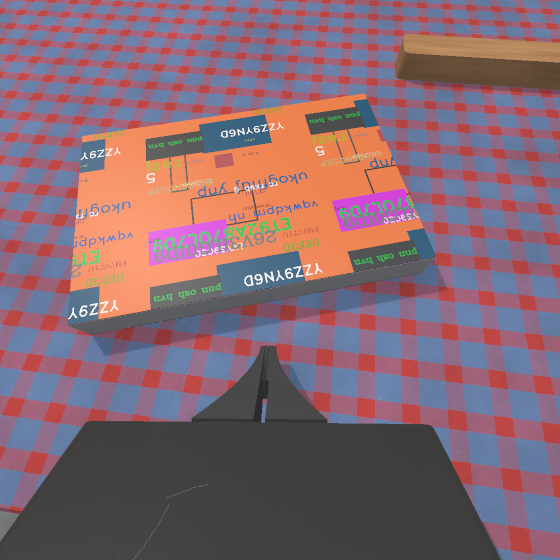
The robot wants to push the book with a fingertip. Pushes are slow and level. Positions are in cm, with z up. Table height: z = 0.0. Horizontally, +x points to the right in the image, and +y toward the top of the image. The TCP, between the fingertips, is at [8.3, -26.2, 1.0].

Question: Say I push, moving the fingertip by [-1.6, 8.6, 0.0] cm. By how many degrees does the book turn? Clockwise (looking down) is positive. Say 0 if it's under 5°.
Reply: 0

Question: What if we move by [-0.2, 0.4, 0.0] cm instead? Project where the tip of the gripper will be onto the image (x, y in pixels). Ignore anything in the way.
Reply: [266, 347]

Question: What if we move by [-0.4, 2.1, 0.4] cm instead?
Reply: [262, 316]
